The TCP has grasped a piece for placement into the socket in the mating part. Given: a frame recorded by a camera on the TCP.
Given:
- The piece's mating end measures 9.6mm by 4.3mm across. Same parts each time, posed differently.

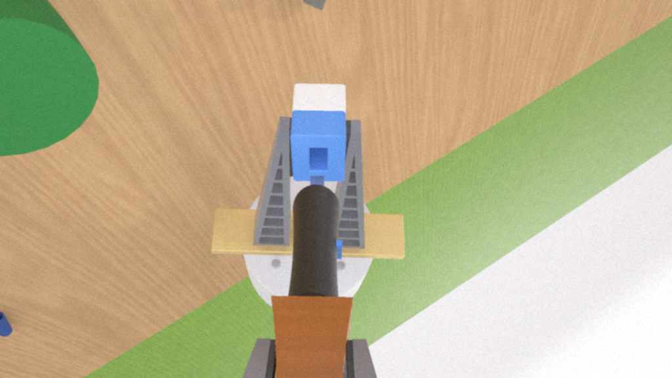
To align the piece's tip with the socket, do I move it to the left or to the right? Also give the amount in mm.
0 mm
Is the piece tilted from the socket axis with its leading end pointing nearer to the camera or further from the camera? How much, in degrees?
1.3 degrees nearer
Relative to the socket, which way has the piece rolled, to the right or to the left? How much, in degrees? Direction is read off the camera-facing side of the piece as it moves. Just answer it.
0.0 degrees
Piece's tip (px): (317, 184)
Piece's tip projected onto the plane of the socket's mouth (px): (318, 168)
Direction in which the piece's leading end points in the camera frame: [0.01, -0.79, 0.61]

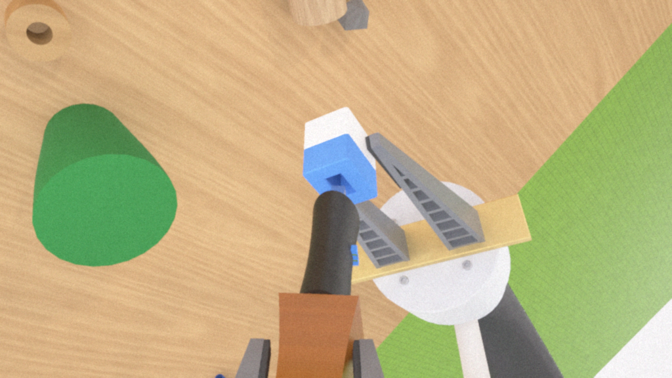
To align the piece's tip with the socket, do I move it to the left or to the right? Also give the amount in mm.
0 mm
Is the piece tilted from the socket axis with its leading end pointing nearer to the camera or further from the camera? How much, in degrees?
3.0 degrees further
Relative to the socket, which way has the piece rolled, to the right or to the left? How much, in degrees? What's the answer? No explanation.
22.6 degrees right
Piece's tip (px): (339, 195)
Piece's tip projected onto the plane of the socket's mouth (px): (339, 186)
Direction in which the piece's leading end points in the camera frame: [0.10, -0.73, 0.67]

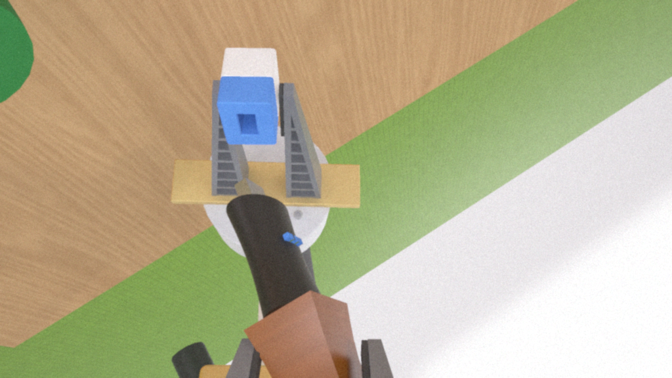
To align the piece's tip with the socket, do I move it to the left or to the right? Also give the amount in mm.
2 mm left
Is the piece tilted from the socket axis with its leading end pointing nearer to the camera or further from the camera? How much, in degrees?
5.0 degrees further
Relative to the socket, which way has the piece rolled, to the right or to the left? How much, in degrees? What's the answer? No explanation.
27.8 degrees left
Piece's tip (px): (248, 186)
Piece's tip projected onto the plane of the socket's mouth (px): (254, 126)
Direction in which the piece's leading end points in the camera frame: [-0.38, -0.79, 0.49]

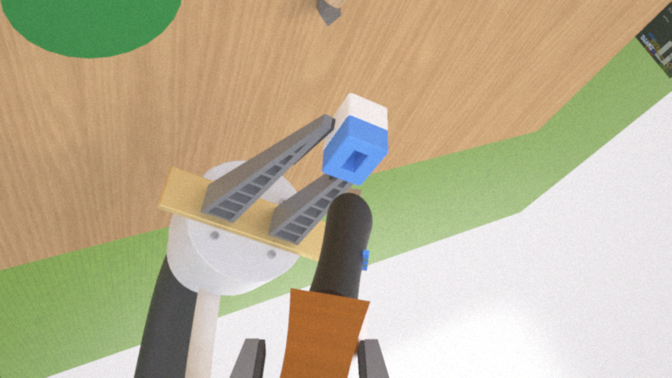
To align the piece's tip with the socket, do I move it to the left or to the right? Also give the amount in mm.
0 mm
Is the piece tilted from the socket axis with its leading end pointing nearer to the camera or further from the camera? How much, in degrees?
3.0 degrees further
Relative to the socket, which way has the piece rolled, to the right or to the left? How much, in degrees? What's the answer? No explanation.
25.7 degrees left
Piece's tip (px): (354, 198)
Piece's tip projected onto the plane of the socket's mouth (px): (355, 142)
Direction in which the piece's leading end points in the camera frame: [0.17, -0.71, 0.68]

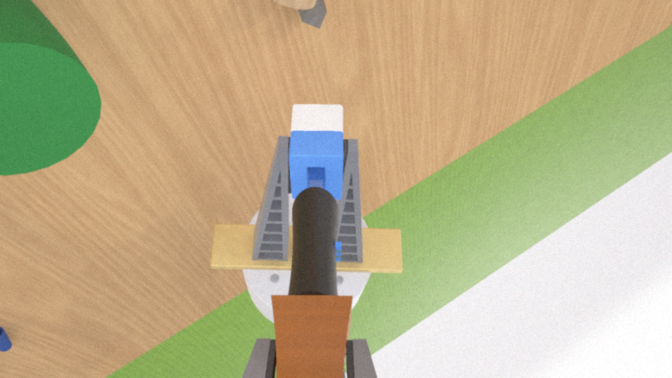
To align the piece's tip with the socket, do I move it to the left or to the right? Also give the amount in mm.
0 mm
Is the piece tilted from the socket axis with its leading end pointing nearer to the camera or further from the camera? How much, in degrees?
0.0 degrees
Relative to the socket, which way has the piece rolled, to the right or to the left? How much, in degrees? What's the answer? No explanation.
0.0 degrees
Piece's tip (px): (316, 189)
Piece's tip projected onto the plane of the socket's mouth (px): (316, 179)
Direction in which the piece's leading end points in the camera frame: [0.00, -0.77, 0.64]

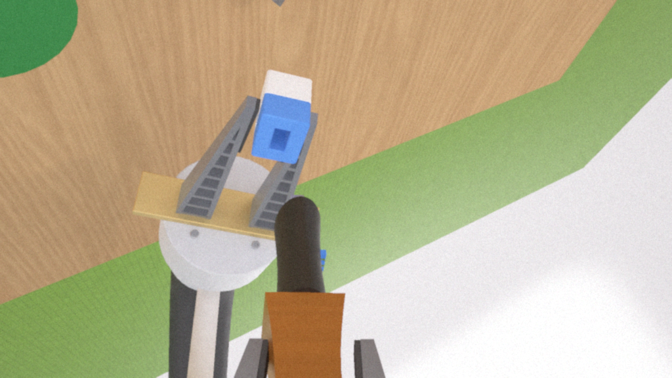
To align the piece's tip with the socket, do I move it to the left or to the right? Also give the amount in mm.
7 mm left
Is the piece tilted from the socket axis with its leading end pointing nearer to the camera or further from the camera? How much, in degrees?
9.4 degrees further
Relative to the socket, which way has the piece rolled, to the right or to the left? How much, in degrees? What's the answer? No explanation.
8.5 degrees left
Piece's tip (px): (296, 204)
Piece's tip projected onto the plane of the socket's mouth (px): (299, 146)
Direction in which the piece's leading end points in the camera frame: [-0.09, -0.67, 0.74]

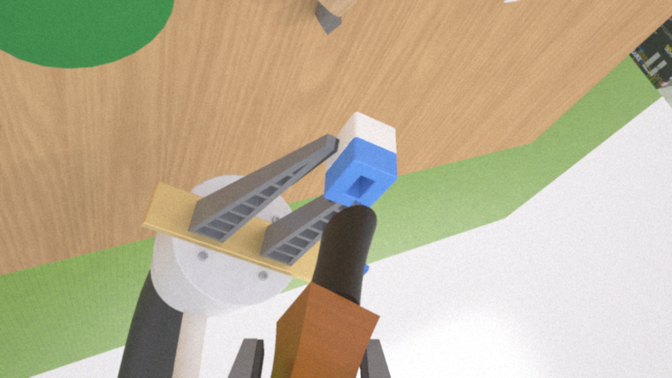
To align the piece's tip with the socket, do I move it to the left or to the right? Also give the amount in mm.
2 mm right
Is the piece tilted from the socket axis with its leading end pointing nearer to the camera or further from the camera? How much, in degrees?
9.1 degrees further
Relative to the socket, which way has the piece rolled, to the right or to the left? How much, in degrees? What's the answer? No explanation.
1.7 degrees left
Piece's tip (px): (353, 210)
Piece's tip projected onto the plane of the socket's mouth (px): (353, 191)
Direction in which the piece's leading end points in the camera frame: [0.19, -0.63, 0.75]

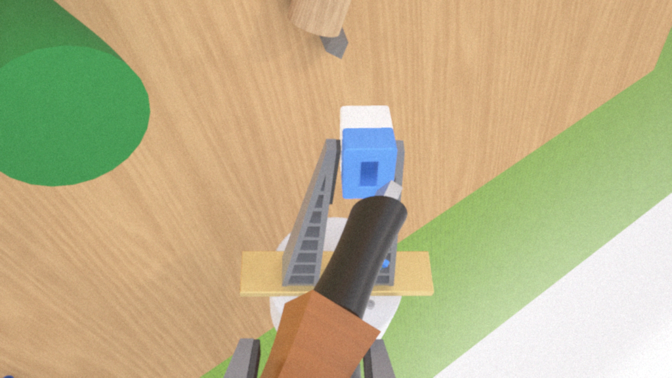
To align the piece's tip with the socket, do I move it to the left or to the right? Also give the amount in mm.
6 mm left
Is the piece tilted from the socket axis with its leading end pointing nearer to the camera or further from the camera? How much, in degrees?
10.3 degrees nearer
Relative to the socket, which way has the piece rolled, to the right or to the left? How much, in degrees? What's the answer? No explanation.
27.1 degrees right
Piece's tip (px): (389, 188)
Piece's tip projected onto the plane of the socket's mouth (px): (385, 161)
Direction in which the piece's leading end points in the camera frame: [0.41, -0.77, 0.49]
